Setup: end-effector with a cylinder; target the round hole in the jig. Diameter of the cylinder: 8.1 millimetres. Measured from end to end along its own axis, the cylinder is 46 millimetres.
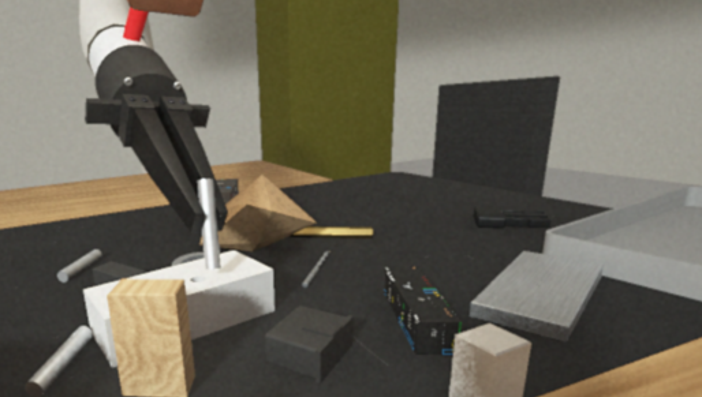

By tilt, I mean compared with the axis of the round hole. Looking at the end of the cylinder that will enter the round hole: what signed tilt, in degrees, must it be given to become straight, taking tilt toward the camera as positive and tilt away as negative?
-19°
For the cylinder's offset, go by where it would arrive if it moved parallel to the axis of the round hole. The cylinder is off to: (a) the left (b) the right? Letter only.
b
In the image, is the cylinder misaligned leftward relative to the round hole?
No
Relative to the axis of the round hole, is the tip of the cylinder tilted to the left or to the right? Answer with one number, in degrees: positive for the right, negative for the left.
0
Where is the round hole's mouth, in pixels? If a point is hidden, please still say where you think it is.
x=197, y=279
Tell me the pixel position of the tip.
x=213, y=268
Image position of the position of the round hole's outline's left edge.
x=189, y=279
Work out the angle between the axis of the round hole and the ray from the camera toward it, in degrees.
67 deg
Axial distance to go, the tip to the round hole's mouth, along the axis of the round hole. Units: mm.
6.0 mm
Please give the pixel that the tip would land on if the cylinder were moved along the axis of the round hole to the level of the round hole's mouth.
x=214, y=279
